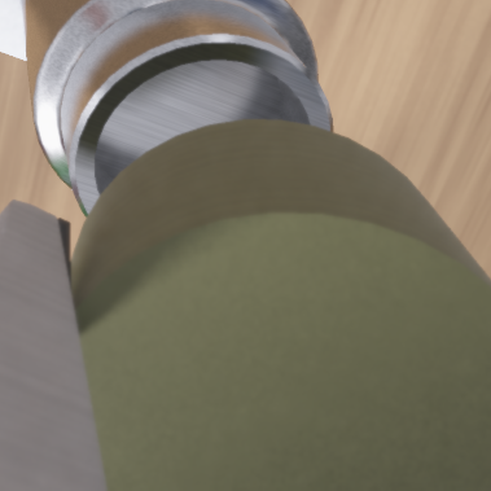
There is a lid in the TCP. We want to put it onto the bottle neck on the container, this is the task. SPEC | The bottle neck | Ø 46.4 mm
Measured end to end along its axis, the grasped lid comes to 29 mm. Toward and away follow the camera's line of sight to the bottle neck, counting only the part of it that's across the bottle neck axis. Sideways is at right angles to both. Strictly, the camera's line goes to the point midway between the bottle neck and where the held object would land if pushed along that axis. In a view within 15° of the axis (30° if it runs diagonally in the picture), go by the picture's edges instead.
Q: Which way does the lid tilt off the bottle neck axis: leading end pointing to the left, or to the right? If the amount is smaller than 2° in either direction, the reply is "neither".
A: right

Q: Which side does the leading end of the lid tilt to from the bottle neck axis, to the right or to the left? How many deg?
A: 6° right

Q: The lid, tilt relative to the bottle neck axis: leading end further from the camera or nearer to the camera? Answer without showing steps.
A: further
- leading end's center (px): (258, 301)
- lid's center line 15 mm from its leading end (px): (272, 370)
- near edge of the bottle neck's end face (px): (157, 55)
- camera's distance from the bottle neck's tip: 13.7 cm

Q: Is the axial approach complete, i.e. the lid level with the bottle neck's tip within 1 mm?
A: no
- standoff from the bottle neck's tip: 32 mm
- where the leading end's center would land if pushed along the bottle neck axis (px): (198, 166)
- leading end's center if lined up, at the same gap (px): (266, 293)
